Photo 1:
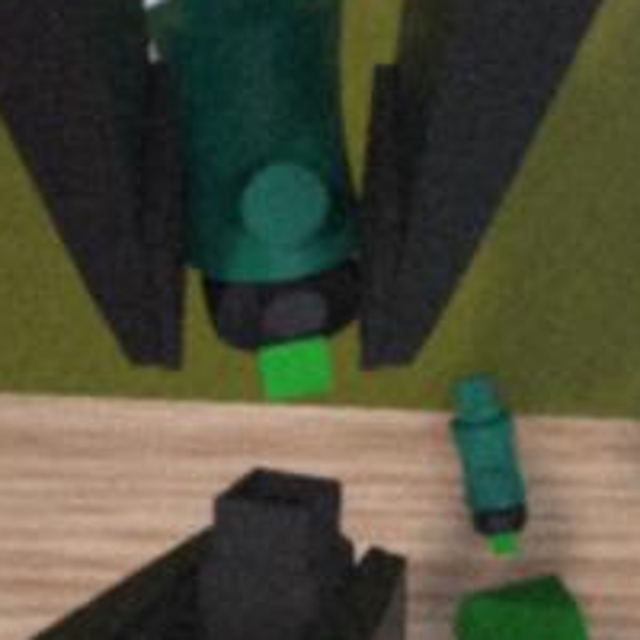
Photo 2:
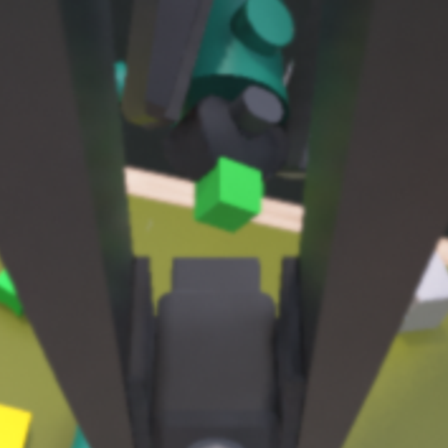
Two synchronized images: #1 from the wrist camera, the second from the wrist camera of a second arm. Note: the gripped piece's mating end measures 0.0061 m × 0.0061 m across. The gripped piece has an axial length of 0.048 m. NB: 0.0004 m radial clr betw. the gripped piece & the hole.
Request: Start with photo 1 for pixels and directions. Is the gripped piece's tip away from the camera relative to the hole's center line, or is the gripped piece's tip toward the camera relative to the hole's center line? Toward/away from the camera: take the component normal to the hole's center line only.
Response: toward
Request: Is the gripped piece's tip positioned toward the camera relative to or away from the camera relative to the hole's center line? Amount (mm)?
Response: 1 mm toward
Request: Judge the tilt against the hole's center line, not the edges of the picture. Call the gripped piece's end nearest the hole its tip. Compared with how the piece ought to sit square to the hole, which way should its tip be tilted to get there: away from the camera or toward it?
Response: Toward it
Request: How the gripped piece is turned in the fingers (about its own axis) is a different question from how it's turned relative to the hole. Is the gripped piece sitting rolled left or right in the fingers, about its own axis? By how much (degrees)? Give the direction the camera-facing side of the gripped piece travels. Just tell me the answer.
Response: 10° right
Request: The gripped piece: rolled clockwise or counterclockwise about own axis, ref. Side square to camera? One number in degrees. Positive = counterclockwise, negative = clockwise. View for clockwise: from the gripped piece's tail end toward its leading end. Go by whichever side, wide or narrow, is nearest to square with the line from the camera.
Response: 7
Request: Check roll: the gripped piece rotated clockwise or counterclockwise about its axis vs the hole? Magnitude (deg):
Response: 33° counterclockwise
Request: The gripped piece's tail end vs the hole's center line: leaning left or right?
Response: left
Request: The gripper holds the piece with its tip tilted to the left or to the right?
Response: The tip is tilted to the right.
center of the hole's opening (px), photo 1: (278, 487)
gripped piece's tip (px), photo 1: (293, 379)
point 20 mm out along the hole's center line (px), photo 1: (281, 288)
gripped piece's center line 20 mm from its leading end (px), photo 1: (268, 189)
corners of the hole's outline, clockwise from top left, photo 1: (231, 494), (261, 471), (324, 481), (297, 505)
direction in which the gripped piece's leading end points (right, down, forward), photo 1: [0.10, 0.87, 0.47]
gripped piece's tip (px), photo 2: (227, 217)
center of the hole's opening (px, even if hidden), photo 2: (215, 285)
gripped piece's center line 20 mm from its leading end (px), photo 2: (227, 78)
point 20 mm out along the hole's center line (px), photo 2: (215, 170)
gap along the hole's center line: 11 mm
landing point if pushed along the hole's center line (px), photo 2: (227, 284)
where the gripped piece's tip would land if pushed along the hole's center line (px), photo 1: (291, 490)
